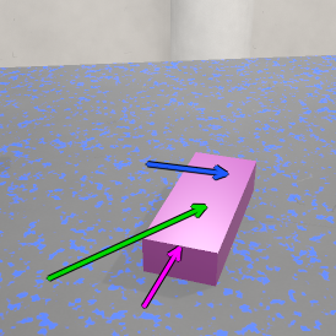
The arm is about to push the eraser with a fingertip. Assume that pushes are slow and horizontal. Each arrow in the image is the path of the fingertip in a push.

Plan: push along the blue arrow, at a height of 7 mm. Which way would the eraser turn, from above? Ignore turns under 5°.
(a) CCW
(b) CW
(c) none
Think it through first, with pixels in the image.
The push goes from (148, 164) to (225, 173).
In the image, it goes mostly right.
The center of mass is at (204, 211).
The push's line passes above the center of mass.
Pushing right, above the center of mass, turns it clockwise.
Answer: b
